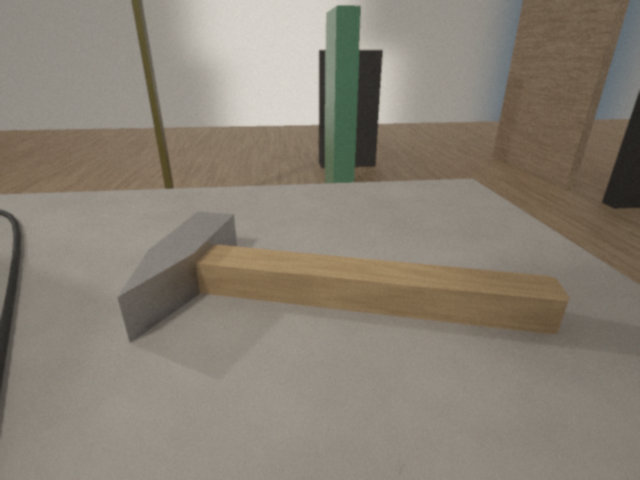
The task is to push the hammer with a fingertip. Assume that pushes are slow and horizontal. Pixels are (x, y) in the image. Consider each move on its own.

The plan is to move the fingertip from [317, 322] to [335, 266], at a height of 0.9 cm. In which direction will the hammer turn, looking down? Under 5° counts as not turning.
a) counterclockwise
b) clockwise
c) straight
a

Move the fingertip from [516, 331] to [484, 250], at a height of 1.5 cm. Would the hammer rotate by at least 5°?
Yes

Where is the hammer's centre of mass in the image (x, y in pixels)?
[207, 261]

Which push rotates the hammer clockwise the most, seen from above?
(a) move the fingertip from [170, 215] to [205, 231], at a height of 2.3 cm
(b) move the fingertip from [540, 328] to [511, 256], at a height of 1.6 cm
(a)

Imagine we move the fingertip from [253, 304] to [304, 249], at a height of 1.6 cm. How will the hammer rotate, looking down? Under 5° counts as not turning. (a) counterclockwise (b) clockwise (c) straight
a
